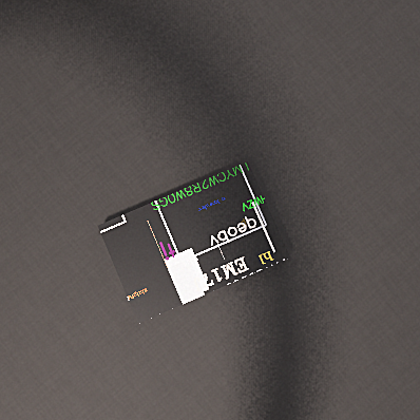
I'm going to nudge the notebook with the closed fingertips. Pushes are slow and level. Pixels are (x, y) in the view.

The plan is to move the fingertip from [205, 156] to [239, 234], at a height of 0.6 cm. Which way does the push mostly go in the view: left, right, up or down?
down

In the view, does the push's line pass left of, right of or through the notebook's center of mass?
Right of it

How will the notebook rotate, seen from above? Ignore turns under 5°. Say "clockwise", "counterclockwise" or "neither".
clockwise
